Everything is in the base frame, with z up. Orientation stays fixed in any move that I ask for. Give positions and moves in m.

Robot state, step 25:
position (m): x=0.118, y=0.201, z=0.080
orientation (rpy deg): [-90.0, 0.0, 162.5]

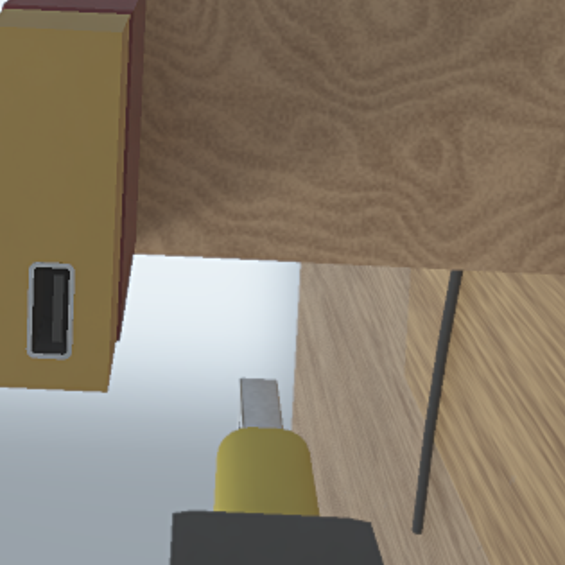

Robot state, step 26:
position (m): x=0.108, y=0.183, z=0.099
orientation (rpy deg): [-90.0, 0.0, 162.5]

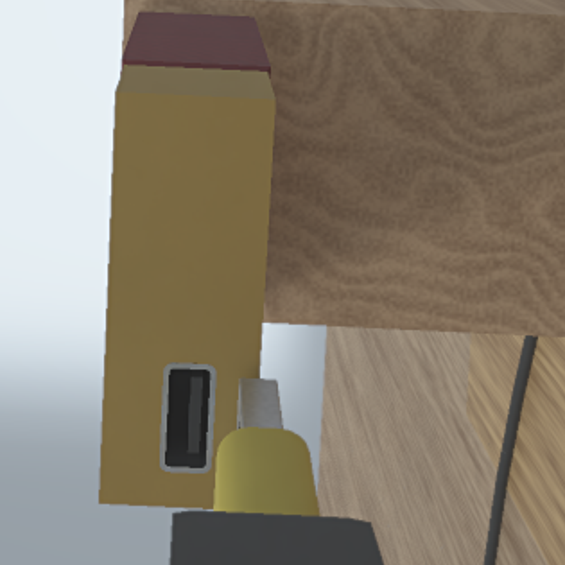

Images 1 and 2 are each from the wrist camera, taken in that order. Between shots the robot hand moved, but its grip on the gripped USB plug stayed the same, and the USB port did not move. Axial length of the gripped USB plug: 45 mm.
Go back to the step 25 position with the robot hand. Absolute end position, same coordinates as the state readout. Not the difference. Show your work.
Now at x=0.108, y=0.183, z=0.099
Move by x=0.010, y=0.018, z=-0.019
x: 0.108 + 0.010 = 0.118
y: 0.183 + 0.018 = 0.201
z: 0.099 - 0.019 = 0.080
Final answer: x=0.118, y=0.201, z=0.080
